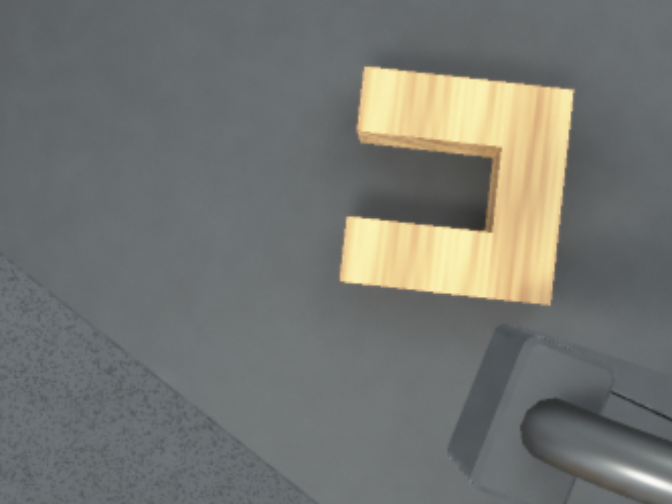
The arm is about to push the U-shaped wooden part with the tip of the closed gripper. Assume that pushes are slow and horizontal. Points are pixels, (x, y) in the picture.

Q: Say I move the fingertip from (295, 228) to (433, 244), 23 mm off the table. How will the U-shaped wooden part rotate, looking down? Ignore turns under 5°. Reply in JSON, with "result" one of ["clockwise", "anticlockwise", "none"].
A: {"result": "anticlockwise"}
